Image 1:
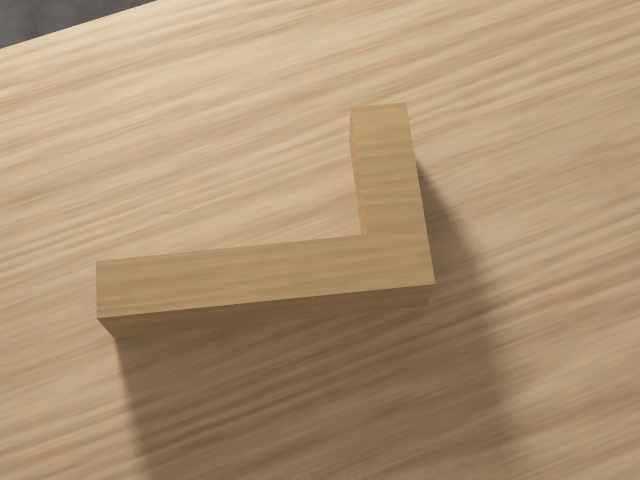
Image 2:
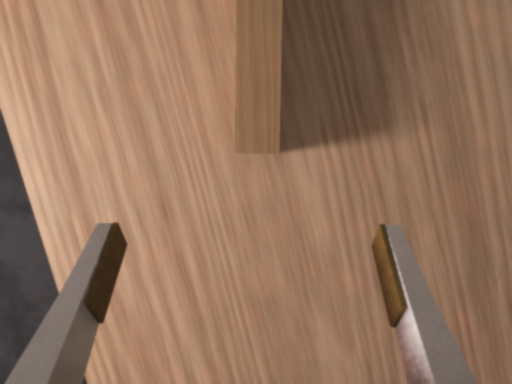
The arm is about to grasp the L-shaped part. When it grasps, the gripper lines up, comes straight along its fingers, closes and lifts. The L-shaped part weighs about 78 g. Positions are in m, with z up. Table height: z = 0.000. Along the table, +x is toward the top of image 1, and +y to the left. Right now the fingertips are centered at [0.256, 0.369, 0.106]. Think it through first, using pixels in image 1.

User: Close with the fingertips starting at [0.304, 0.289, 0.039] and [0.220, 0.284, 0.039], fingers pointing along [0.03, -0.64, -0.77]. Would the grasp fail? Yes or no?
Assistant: Open fingertips: [238, 169] and [242, 378]
Their height above the table: 0.039 m
Way in: clear.
Between the pads: nothing. They close 0.008 m short of it.
Answer: Yes
